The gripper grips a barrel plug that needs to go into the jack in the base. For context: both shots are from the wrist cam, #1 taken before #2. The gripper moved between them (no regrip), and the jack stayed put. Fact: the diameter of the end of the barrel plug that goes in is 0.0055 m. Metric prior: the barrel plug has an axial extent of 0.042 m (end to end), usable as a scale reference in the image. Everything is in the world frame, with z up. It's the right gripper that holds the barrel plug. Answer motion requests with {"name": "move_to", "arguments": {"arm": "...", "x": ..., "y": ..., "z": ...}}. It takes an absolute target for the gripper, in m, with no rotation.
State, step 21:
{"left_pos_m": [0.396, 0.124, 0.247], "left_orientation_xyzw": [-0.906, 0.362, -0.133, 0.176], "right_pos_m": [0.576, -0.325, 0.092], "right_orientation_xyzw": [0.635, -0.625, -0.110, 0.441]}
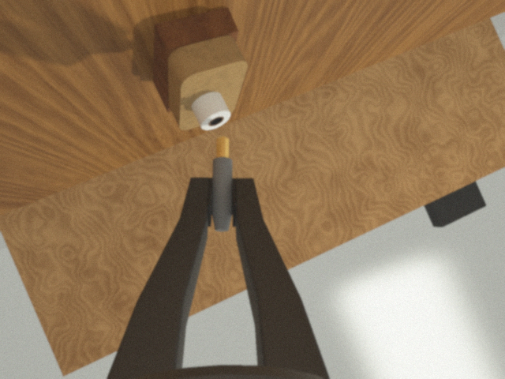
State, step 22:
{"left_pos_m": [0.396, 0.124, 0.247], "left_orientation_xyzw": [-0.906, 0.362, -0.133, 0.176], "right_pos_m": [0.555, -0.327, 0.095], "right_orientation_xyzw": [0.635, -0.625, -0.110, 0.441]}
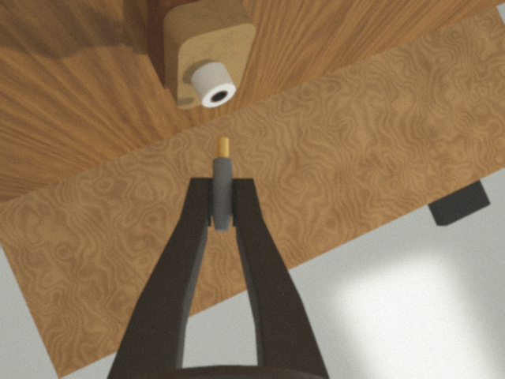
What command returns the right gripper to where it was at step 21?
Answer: {"name": "move_to", "arguments": {"arm": "right", "x": 0.576, "y": -0.325, "z": 0.092}}
